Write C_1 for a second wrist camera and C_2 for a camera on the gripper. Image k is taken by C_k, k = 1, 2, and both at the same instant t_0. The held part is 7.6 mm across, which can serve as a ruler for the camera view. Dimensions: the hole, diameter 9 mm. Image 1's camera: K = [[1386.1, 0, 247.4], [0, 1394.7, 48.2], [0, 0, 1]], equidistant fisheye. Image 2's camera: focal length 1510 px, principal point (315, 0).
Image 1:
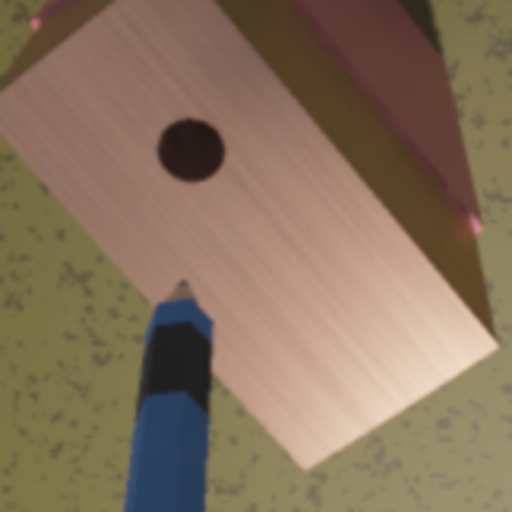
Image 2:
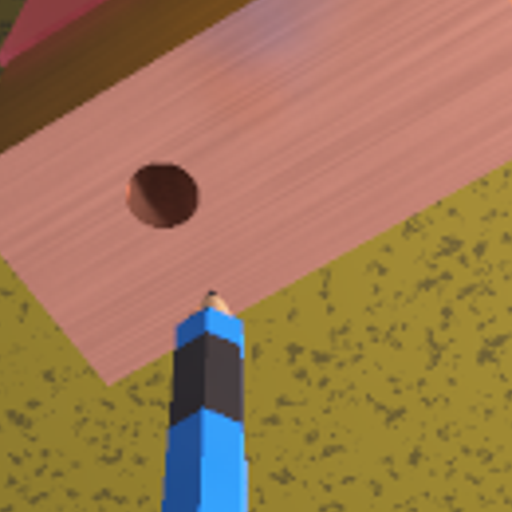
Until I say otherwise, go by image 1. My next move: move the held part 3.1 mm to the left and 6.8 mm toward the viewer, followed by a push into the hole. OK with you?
No. Swing the held part's back end 4° to the left, pivoting on its leading end. Then make that move, and slide it straight in.
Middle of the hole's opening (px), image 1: (191, 150)
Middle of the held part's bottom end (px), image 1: (183, 283)
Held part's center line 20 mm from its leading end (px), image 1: (175, 378)
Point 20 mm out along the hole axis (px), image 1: (173, 214)
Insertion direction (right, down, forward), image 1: [0.06, -0.30, 0.95]
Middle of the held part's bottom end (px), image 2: (212, 293)
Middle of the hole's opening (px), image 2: (162, 196)
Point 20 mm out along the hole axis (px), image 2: (145, 283)
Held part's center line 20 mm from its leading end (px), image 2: (208, 397)
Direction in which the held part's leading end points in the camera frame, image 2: [-0.05, -0.30, 0.95]
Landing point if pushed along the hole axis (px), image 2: (224, 191)
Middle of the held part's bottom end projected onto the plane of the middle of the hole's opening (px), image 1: (202, 203)
